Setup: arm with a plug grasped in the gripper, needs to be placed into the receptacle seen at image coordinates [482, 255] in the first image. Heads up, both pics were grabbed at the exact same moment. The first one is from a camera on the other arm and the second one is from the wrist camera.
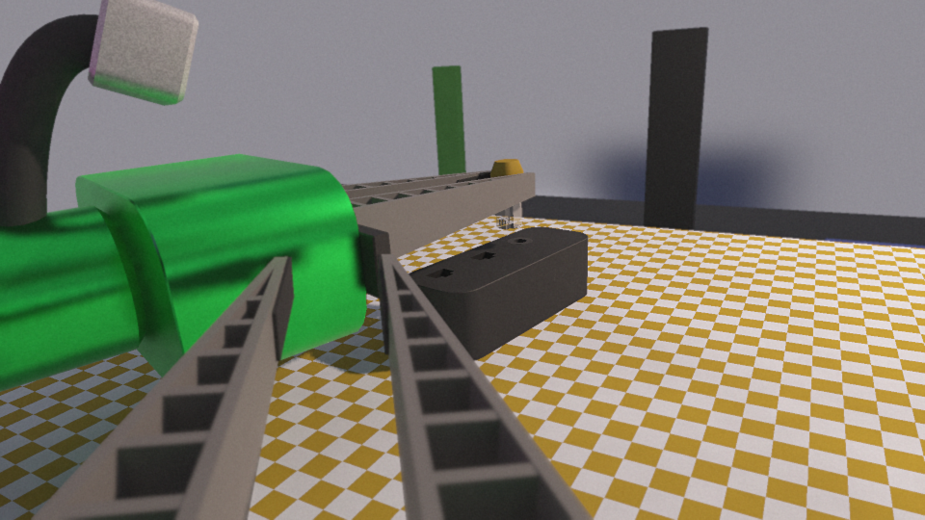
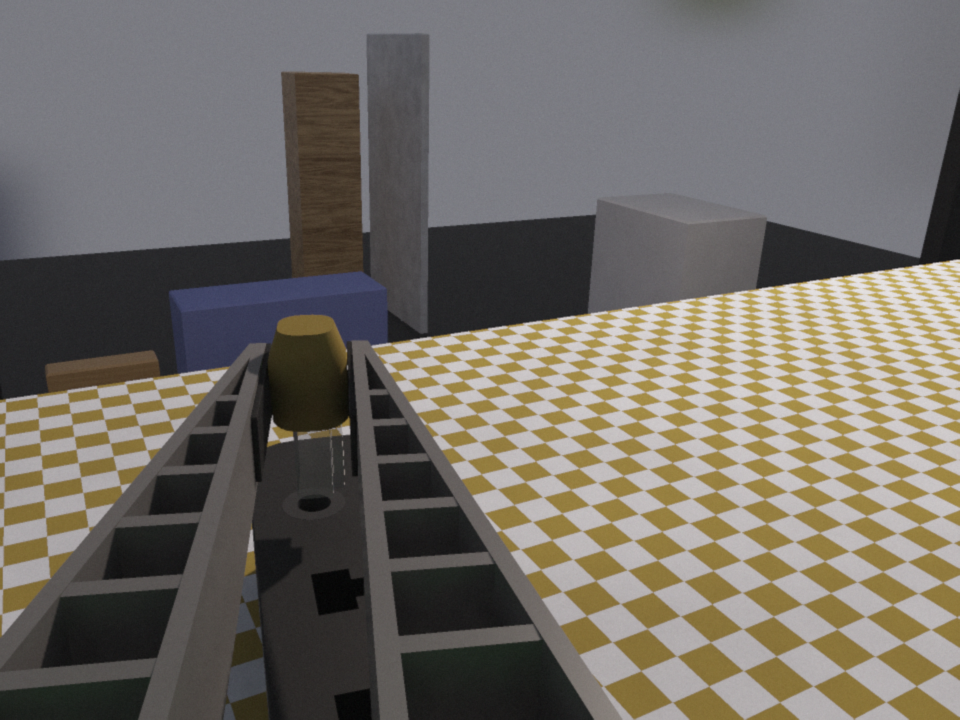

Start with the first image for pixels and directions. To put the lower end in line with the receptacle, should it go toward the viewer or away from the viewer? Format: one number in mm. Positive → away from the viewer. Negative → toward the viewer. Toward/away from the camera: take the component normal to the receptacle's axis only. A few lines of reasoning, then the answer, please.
The first image: lower end at (509, 226), receptacle at (482, 255)
The second image: lower end at (316, 483), receptacle at (334, 591)
Let g be the gap along the axis, d the offset away from the first image's camera, and s the offset to the right in the first image
s ≈ 13.4 mm
In the first image it looks 14.1 mm out along the axis: 0.96 g + 0.29 d - 0.01 s = 14.1
In the second image it looks -2.6 mm across the axis (right is positive): -0.7 d + 0.71 s = -2.6
Solving: g = 9.6 mm, d = 17.3 mm
Answer: -17.3

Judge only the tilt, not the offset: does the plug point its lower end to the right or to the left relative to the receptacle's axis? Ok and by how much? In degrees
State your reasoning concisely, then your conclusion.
Lower end at (509, 226)
30 mm back along its center line: (506, 166)
If it were straight, that would be at (507, 166)
The difference has a component of 1.0 px to the left
At about 2.06 px/mm, that's 1.0 / 2.06 = 0.5 mm
Its top leans asin(0.5 / 30) = 1° that way, so its lower end points to the right
Answer: 1 deg right

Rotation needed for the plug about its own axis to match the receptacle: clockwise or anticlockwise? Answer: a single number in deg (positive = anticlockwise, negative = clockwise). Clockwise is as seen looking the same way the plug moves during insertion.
8
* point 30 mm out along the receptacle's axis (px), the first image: (480, 194)
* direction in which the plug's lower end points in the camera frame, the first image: [0.07, 0.95, 0.31]
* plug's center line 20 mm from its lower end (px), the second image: (310, 390)
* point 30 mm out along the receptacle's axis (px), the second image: (327, 438)
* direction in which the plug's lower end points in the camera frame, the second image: [-0.02, 0.93, 0.37]
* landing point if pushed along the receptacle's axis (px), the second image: (318, 525)
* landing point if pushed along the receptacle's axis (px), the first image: (509, 244)
